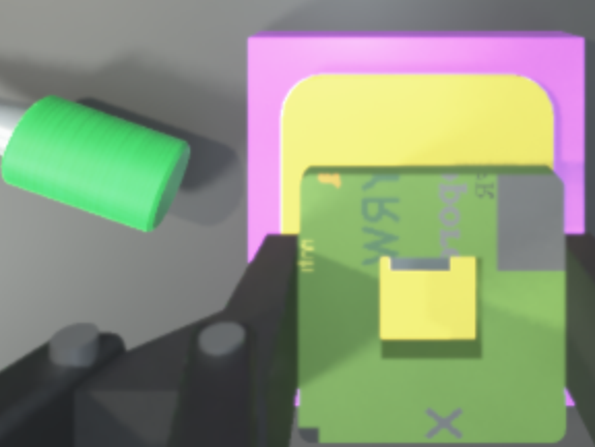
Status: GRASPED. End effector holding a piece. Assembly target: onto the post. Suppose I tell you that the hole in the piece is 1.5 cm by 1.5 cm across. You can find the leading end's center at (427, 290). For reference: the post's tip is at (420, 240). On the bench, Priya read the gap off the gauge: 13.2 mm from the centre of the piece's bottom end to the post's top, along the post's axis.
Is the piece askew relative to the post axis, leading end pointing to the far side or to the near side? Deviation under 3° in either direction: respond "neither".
neither
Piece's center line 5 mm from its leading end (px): (431, 307)
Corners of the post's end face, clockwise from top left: (390, 210), (450, 210), (450, 271), (390, 271)
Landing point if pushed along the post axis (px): (419, 250)
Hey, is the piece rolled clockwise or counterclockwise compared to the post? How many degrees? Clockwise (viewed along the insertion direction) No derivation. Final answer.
0°
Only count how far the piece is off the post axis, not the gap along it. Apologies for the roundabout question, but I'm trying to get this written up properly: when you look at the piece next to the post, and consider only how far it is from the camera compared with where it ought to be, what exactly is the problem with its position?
It's too far from the camera
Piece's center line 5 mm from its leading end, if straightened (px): (431, 308)
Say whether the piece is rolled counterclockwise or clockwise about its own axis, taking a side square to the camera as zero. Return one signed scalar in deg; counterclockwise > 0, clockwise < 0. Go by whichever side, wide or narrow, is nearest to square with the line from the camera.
-13
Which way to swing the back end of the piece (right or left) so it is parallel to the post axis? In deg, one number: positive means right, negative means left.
0
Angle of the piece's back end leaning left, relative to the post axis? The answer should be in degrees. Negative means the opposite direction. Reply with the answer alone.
0
